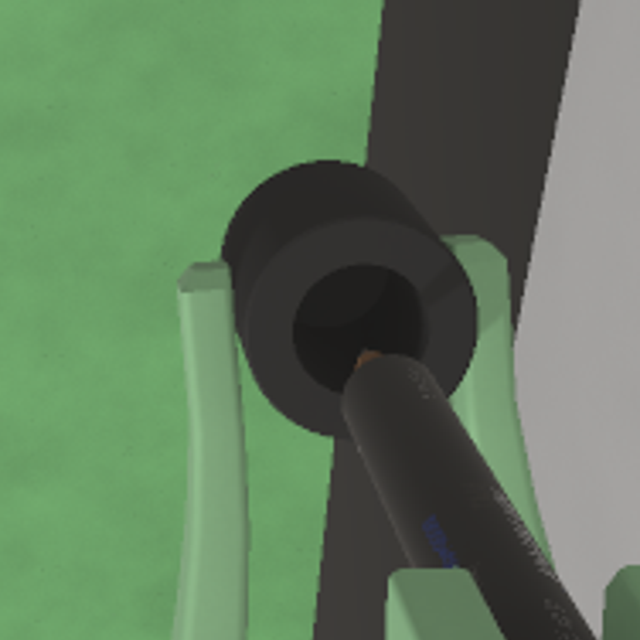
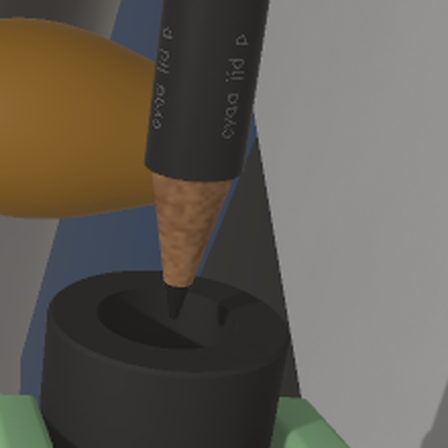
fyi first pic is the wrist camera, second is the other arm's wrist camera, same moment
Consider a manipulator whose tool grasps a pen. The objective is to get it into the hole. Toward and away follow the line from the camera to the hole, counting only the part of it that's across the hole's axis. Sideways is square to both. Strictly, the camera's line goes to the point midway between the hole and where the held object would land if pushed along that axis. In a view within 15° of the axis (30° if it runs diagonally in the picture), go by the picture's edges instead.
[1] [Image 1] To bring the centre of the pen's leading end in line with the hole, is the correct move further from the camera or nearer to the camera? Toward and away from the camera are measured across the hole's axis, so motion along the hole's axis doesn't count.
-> Nearer
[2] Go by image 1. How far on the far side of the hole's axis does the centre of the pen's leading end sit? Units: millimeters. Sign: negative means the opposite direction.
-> 2.0
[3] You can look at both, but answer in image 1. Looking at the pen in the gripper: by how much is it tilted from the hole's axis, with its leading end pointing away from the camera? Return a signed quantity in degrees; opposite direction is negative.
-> 0
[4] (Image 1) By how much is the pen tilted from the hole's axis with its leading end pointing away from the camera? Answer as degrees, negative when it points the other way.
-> 0
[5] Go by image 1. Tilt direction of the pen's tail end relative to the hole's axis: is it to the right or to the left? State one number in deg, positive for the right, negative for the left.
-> 0
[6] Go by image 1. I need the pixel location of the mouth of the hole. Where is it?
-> (361, 330)
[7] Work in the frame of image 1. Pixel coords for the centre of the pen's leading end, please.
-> (364, 353)
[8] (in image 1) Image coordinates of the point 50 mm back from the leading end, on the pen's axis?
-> (457, 526)
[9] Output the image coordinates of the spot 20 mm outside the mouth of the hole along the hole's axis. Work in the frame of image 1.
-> (392, 387)
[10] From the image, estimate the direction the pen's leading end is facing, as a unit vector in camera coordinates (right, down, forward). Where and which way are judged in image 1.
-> [0.04, -0.30, 0.95]
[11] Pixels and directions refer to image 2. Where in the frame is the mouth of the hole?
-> (166, 317)
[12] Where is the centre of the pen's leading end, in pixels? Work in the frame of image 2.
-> (173, 317)
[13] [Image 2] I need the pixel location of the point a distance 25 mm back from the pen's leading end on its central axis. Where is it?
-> (205, 76)
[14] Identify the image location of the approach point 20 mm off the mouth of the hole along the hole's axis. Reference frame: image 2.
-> (190, 132)
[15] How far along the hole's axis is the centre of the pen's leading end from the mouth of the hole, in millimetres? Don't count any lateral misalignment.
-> 1.1 mm
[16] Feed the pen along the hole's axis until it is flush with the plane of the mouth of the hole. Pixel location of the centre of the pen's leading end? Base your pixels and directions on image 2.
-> (171, 326)
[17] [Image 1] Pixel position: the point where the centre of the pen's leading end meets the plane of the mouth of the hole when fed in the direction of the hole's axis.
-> (363, 350)
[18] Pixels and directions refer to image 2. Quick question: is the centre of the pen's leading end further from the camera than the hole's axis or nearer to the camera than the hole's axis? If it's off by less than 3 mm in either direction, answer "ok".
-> ok
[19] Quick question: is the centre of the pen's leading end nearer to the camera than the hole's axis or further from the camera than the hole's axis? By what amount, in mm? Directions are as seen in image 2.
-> Nearer, 2.1 mm
